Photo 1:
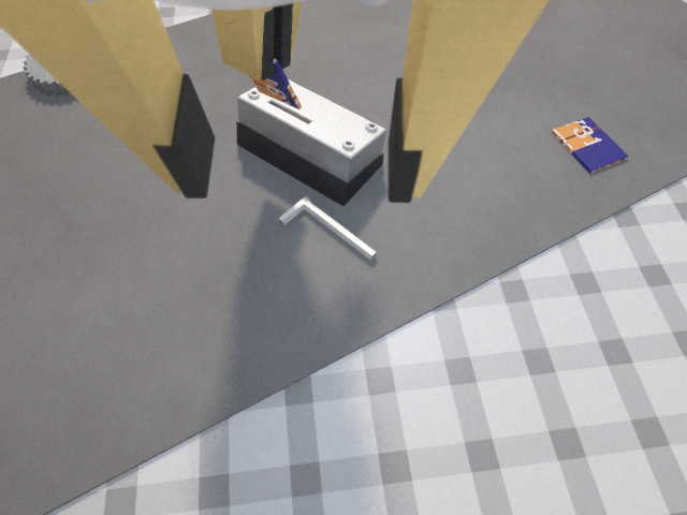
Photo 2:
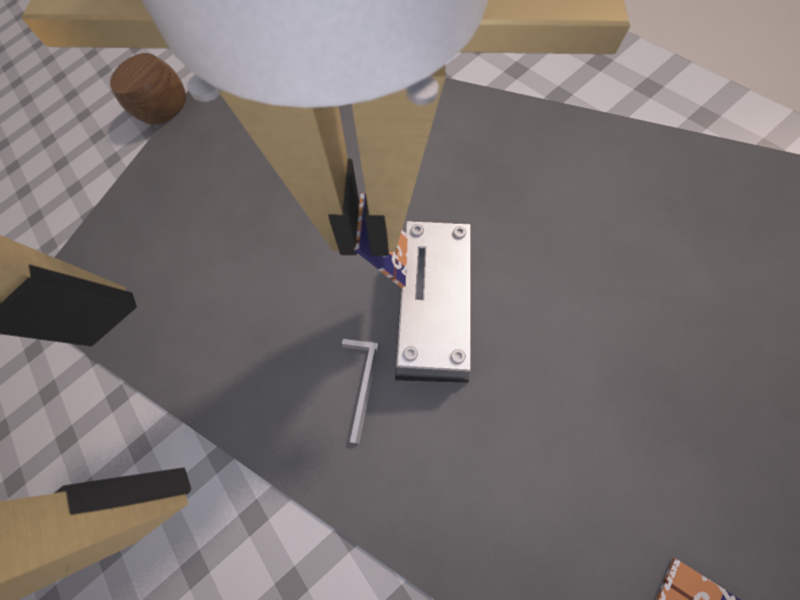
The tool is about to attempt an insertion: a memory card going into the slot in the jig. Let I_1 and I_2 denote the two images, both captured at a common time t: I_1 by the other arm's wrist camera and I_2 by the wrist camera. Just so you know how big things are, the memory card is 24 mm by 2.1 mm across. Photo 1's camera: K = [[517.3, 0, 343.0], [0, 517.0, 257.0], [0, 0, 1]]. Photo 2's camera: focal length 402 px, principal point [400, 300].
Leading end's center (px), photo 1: [280, 99]
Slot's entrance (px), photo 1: [289, 111]
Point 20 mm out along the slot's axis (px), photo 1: [291, 72]
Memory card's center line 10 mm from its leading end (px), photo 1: [272, 85]
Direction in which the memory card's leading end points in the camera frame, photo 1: [0.23, 0.30, 0.93]
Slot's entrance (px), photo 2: [420, 272]
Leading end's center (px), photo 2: [404, 261]
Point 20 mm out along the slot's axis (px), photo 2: [423, 250]
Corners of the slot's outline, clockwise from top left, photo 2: [419, 247], [425, 247], [422, 299], [416, 298]
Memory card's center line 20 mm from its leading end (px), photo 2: [378, 237]
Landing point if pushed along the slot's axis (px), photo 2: [404, 270]
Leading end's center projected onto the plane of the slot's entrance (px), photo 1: [279, 117]
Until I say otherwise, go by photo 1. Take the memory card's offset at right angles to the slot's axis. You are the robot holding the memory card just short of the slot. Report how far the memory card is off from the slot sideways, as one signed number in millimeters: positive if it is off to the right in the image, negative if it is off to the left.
-4.6 mm
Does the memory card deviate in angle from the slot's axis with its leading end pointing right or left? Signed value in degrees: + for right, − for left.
20
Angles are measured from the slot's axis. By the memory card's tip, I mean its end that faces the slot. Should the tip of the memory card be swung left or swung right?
It should be swung left.
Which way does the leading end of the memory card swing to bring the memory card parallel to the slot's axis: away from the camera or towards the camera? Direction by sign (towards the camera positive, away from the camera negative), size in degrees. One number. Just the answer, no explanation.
23
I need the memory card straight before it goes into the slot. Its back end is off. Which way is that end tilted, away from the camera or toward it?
Toward the camera.
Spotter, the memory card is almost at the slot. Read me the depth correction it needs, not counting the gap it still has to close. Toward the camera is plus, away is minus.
-5.3 mm
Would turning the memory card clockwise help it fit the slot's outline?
Yes.
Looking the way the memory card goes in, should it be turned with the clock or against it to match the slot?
With it
